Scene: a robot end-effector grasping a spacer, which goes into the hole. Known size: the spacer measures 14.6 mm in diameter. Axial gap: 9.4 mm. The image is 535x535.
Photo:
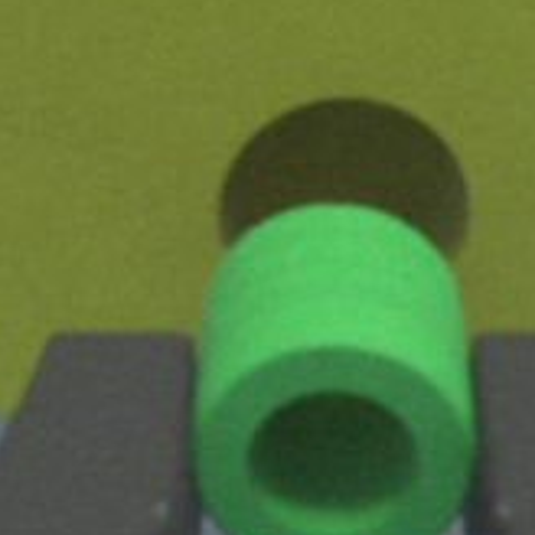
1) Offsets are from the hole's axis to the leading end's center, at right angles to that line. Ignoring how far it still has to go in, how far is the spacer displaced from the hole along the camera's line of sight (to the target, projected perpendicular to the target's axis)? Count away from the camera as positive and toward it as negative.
+1.9 mm

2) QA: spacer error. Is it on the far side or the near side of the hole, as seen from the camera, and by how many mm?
Far side, 1.9 mm

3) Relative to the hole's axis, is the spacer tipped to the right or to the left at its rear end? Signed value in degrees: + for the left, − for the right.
3

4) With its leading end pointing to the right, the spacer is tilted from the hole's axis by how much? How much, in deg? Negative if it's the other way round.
3

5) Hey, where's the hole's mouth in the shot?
[344, 217]

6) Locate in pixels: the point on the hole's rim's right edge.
[470, 201]

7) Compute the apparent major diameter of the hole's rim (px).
254 px

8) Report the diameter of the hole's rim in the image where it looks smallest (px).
230 px

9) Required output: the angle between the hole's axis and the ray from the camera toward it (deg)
26°

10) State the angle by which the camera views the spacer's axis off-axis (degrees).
28°

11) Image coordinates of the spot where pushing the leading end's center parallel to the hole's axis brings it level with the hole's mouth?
[324, 248]

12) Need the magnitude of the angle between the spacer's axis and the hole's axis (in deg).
3°
